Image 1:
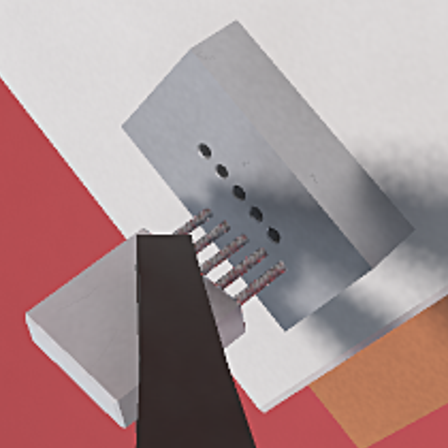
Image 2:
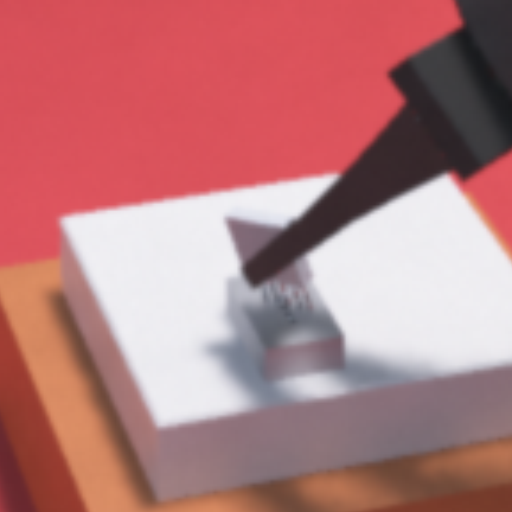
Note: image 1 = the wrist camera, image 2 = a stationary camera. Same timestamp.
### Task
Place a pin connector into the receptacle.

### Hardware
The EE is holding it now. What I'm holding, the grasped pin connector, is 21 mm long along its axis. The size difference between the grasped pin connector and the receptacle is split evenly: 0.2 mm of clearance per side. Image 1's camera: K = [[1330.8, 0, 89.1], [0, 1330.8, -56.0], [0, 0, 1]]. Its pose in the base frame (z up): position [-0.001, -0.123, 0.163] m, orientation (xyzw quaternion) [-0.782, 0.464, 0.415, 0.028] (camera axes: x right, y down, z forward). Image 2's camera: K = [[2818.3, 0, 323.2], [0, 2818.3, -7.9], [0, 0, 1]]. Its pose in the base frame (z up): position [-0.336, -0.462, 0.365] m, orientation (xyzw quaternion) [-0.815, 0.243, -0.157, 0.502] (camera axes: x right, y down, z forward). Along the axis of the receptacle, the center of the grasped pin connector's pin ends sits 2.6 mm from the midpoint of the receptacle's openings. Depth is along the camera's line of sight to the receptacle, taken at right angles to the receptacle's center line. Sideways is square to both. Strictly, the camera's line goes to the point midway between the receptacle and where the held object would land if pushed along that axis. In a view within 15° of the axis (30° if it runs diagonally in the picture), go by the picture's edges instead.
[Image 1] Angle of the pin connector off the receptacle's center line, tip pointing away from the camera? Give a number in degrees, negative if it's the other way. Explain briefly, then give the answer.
If it were straight, the pin connector would be seen about 50° from end-on
It's seen about 67° from end-on
Its back end leans 67 - 50 = 17° away from the camera, so its tip points toward the camera
Answer: -17
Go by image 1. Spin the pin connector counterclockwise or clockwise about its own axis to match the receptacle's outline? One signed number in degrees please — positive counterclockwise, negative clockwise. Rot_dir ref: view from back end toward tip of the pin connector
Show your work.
Across its tip, its midline runs from (206, 210) to (286, 268)
Matched to the receptacle, that would run from (208, 190) to (282, 287)
So it's rolled about 37° counterclockwise
Answer: -37
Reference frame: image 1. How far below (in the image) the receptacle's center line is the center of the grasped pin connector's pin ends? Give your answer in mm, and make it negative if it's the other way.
3.6
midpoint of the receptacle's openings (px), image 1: (238, 193)
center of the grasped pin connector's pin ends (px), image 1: (245, 238)
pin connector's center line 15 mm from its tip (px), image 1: (121, 332)
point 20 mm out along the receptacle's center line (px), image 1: (97, 301)
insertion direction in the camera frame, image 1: [0.68, -0.34, 0.65]
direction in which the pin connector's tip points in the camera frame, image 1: [0.78, -0.47, 0.42]
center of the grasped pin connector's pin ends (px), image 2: (288, 304)
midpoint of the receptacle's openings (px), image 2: (284, 305)
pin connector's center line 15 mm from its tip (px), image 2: (266, 239)
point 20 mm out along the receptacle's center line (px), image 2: (285, 213)
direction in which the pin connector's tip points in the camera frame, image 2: [0.27, 0.83, 0.48]
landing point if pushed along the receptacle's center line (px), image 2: (288, 316)
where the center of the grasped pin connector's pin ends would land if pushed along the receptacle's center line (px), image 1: (261, 224)
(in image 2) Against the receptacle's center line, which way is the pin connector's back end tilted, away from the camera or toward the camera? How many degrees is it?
3° toward
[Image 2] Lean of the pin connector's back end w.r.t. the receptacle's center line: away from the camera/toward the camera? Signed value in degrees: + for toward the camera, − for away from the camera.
3
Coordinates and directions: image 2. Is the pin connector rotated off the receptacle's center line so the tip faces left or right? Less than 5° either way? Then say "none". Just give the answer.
right
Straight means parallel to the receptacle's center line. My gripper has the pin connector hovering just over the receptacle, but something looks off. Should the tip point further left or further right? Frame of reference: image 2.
Further left.
